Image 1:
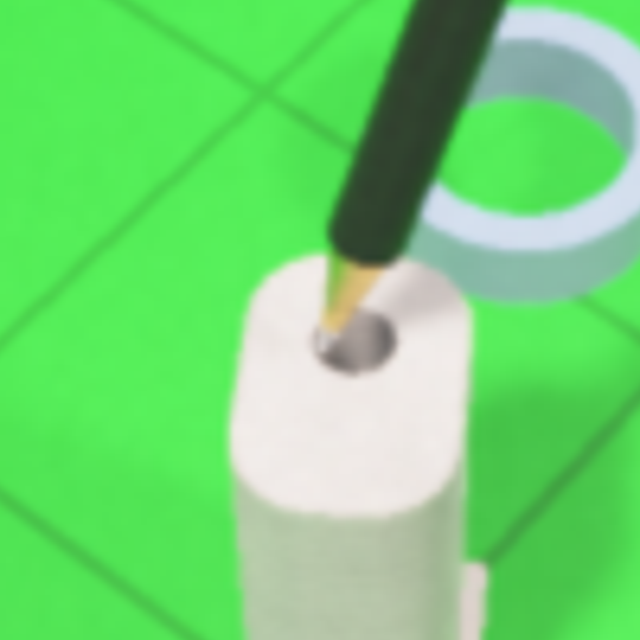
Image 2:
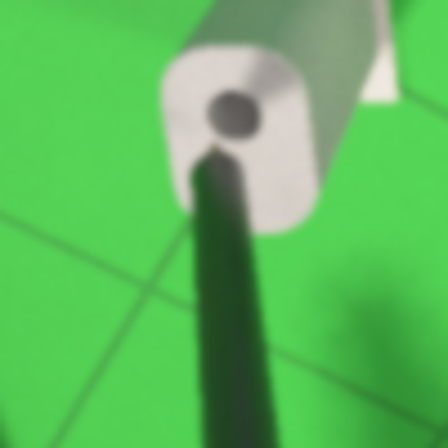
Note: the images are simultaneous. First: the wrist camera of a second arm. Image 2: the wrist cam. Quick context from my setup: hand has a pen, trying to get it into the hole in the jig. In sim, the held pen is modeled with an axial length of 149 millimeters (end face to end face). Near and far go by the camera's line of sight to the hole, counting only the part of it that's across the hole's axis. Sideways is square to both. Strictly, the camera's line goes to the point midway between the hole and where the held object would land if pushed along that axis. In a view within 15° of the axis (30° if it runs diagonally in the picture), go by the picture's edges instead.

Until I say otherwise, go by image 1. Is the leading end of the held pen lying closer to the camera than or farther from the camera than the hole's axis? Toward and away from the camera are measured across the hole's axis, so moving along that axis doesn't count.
Closer
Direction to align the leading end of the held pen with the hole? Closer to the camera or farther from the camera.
Farther
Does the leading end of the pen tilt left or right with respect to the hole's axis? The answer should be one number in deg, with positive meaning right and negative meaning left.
-16.5
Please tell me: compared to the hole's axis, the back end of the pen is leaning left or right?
Right
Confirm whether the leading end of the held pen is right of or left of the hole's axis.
Left
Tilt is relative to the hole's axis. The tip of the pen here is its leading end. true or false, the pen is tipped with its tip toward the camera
true
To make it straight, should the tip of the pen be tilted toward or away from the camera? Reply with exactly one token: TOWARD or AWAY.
AWAY
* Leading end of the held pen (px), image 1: (321,350)
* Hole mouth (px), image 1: (354,341)
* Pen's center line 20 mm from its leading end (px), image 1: (385,189)
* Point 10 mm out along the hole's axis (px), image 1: (352,268)
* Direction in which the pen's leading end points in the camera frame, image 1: [-0.25, 0.60, 0.76]
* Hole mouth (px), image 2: (234,116)
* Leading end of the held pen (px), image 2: (214,143)
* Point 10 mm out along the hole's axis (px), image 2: (216,146)
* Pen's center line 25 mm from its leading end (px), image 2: (219,204)
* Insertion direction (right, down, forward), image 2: [0.00, -0.42, 0.91]
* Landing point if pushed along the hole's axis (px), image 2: (218,136)
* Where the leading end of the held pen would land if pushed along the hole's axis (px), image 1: (321,366)
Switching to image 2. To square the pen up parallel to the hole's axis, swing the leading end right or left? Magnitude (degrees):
9.9° right
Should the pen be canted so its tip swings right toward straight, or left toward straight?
Right
